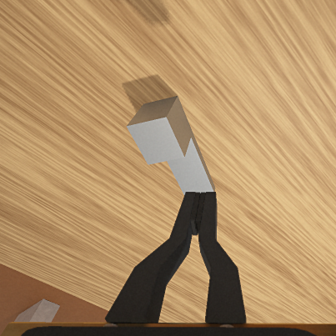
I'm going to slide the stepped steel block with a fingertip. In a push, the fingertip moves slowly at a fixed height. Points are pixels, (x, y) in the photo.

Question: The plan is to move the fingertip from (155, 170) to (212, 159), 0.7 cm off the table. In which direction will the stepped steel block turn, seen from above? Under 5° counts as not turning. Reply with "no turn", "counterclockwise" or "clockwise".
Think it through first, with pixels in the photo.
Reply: In the photo, it goes mostly right.
The center of mass is at (172, 142). Projected to the push's height, it's at (174, 137).
The push's line passes below the center of mass.
Pushing right, below the center of mass, turns it counterclockwise.
Answer: counterclockwise
